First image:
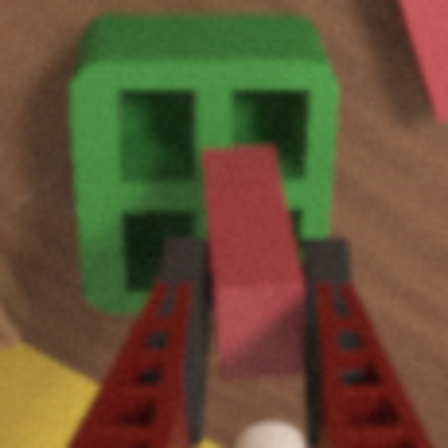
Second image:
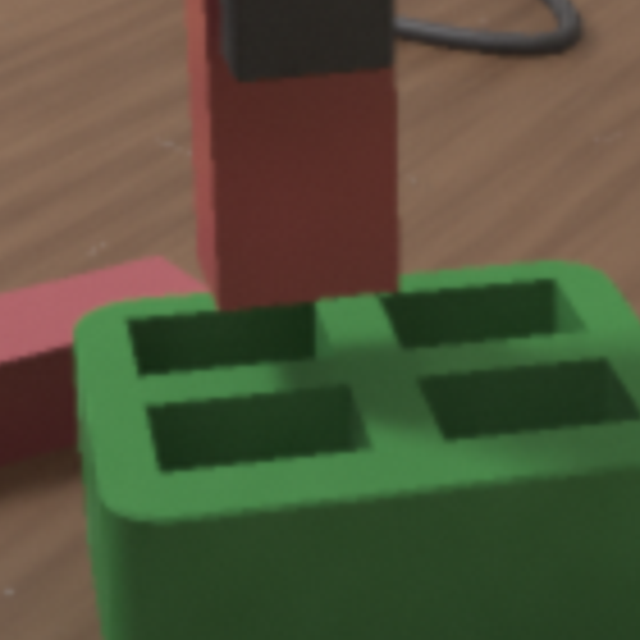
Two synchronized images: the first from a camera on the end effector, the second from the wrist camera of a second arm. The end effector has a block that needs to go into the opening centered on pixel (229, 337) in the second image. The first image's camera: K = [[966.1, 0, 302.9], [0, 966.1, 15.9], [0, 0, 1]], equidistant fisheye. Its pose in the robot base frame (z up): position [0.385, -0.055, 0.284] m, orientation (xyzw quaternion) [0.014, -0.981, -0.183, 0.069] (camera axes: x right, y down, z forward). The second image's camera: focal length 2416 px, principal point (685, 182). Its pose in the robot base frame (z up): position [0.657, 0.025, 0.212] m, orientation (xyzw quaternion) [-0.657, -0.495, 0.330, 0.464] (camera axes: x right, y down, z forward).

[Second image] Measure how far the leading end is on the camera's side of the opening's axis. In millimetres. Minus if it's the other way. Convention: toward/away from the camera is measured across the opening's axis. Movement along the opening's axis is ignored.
+7

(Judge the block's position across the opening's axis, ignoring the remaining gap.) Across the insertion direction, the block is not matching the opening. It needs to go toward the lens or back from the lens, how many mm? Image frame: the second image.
Back from the lens, 7 mm.

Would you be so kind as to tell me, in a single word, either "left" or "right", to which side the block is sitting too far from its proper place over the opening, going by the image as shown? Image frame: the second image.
right

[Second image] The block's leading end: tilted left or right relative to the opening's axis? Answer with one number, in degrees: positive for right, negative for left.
0

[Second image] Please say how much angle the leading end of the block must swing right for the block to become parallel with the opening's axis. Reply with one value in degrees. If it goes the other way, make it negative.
0
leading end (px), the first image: (239, 188)
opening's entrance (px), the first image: (269, 136)
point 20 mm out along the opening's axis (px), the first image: (278, 177)
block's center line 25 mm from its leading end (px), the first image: (247, 249)
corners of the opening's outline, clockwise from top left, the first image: (232, 89), (310, 88), (305, 180), (230, 181)
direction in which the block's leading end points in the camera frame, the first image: [-0.13, -0.36, 0.92]
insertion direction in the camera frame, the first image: [-0.13, -0.36, 0.92]
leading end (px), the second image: (297, 277)
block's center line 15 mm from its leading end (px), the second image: (294, 168)
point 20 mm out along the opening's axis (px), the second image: (223, 196)
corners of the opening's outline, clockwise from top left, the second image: (125, 318), (314, 300), (337, 356), (138, 376)
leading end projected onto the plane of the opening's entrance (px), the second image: (300, 356)
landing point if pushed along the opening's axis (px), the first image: (235, 165)
